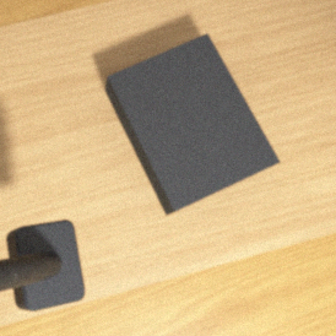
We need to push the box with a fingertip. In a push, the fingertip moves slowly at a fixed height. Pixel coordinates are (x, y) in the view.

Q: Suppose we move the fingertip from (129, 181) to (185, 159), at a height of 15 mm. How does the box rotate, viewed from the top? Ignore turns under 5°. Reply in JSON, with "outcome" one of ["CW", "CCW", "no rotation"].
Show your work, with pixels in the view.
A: In the view, it goes mostly right.
The center of mass is at (186, 124).
The push's line passes below the center of mass.
Pushing right, below the center of mass, turns it counterclockwise.
Answer: {"outcome": "CCW"}
